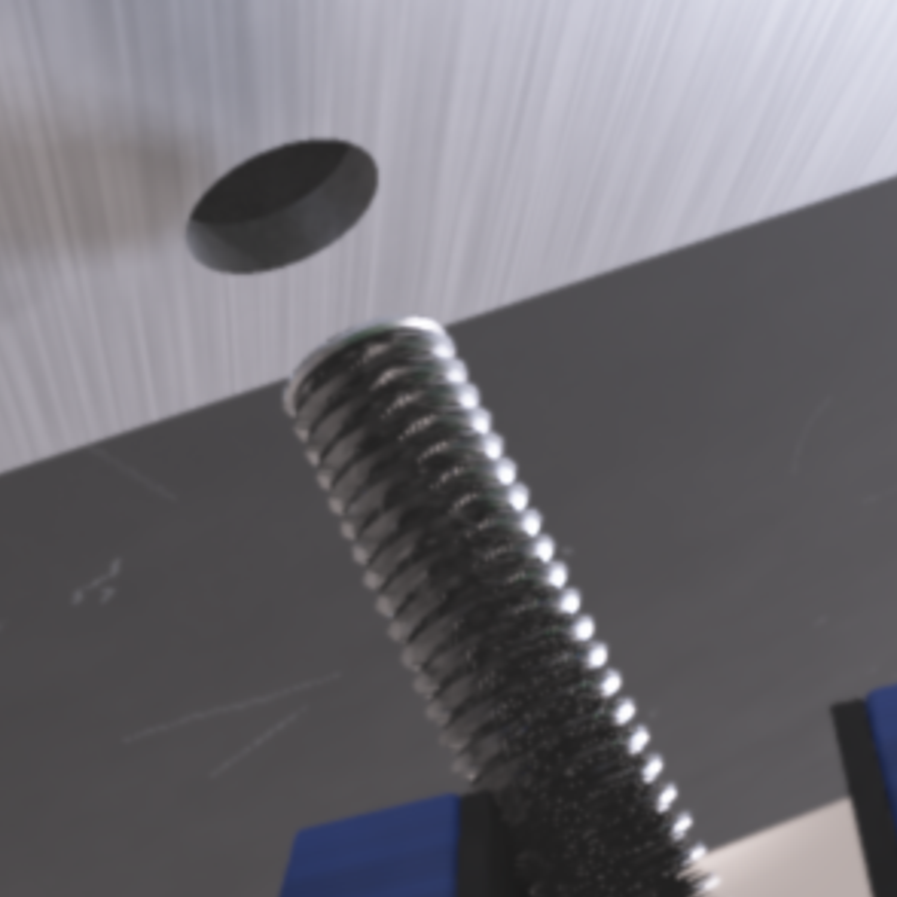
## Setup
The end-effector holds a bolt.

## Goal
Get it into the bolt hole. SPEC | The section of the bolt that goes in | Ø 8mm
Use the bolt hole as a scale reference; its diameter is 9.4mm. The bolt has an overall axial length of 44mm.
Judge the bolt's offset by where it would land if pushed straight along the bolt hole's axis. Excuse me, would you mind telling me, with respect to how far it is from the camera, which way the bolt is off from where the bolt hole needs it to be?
Too far from the camera
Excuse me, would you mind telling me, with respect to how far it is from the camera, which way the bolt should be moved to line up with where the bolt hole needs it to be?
Nearer the camera
